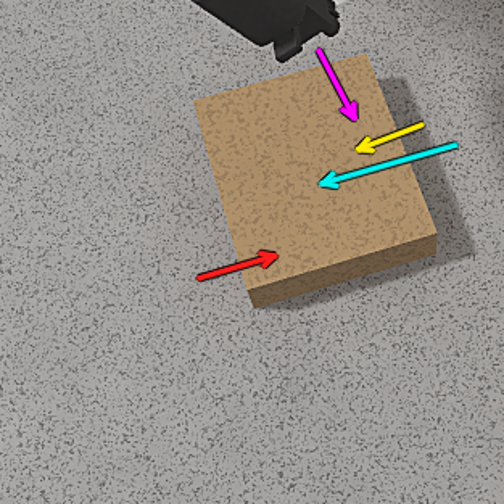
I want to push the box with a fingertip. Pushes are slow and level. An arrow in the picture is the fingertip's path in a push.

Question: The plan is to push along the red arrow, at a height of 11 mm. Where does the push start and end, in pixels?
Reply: From (199, 278) to (274, 255)

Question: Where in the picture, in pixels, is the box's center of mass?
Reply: (312, 176)

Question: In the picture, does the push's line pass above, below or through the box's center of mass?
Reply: Below it

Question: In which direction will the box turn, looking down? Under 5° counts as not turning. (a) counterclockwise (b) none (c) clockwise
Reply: a
